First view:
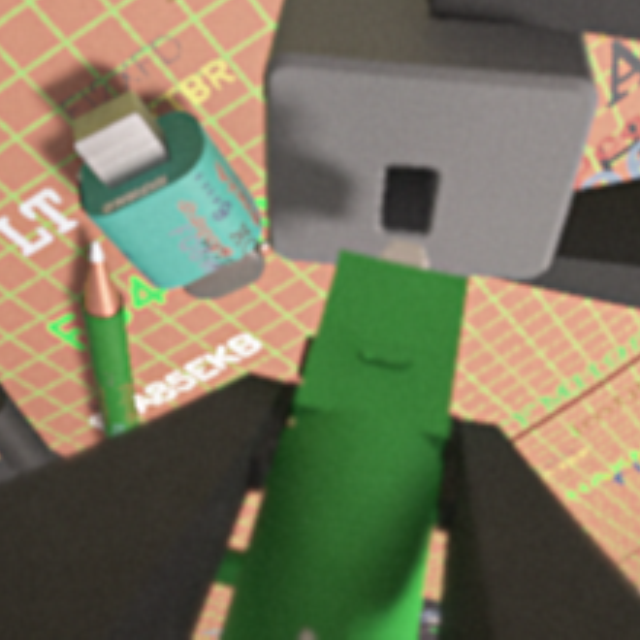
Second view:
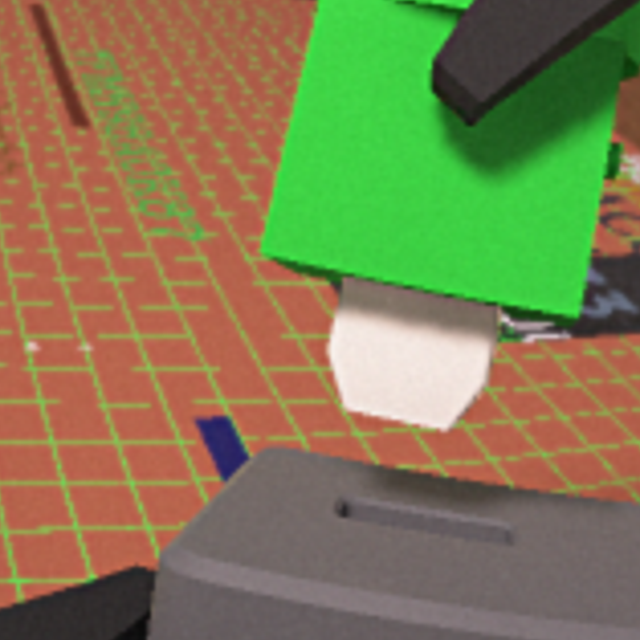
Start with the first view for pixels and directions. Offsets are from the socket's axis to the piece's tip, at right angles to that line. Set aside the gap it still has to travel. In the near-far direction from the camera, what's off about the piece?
It's too far from the camera.

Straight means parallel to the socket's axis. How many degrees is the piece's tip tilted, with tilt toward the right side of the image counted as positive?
7°

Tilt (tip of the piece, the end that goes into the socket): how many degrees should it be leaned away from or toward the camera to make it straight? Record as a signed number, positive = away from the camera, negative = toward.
-2°

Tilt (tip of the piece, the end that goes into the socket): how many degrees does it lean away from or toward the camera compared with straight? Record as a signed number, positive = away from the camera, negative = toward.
2°

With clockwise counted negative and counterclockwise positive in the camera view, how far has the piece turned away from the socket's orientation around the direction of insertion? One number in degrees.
-4°

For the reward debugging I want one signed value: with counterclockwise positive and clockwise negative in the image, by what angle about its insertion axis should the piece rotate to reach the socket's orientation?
4°

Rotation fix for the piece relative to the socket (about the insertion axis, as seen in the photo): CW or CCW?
CCW
